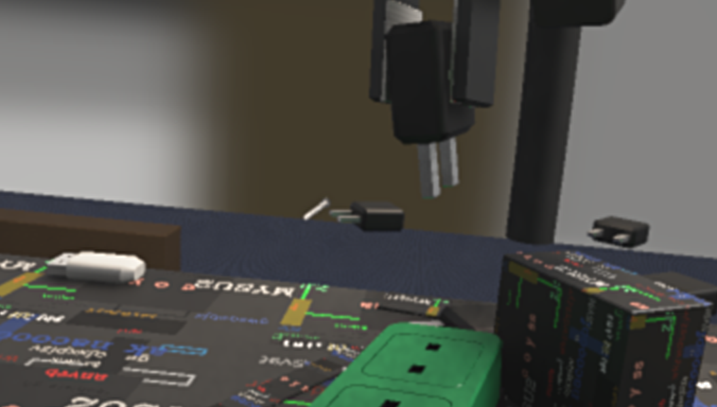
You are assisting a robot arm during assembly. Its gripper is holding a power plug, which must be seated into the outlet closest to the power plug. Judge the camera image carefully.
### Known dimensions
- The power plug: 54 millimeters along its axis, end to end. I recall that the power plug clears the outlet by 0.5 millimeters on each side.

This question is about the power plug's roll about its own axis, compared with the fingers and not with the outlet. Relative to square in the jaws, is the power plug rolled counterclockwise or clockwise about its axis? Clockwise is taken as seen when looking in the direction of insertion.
counterclockwise

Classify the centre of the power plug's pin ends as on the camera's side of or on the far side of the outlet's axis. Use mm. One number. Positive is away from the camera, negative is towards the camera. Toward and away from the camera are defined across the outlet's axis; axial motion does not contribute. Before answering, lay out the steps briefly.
Tip at (441, 191), outlet at (425, 357)
Gap along the axis ≈ 59.5 mm
Pushed straight in, it lands at (436, 360)
Its miss has a component of 2.1 px towards the camera
Scale that way ≈ 1.07 px/mm
Offset = 2.1 / 1.07 = 2.0 mm
Answer: -2.0

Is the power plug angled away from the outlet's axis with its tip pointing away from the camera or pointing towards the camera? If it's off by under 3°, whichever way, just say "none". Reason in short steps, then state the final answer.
If it were straight, the power plug would be seen about 82° from end-on
It's seen about 81° from end-on
Its tail end leans 82 - 81 = 1° towards the camera, so its tip points away from the camera
Answer: none

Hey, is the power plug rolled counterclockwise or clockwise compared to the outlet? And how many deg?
clockwise, 3°

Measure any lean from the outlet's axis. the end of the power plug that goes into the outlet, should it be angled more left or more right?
left

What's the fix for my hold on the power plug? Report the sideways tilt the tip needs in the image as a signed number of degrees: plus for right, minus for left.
-6°

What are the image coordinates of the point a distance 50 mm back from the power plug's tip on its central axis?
(428, 36)

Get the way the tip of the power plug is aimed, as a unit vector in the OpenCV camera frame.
[0.10, 0.97, 0.21]
